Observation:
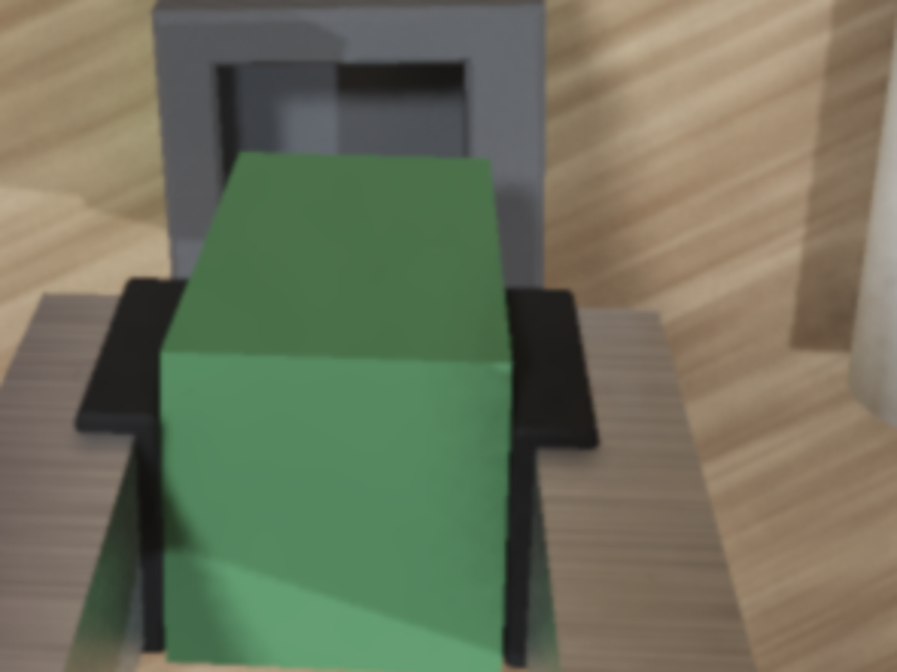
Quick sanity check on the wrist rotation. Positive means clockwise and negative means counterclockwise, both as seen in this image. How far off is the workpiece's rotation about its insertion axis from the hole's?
2.2°
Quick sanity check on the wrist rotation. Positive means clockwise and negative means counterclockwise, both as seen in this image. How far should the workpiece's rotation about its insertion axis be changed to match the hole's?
-2.2°
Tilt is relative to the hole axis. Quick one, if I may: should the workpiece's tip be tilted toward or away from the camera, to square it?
Toward
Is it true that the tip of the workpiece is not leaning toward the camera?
Yes
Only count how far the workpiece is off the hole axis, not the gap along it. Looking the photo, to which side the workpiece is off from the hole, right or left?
Right
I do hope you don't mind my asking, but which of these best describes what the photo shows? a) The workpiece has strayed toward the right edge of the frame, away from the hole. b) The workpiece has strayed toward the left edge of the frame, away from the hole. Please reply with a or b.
a
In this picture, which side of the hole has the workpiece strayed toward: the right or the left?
It has strayed toward the right.
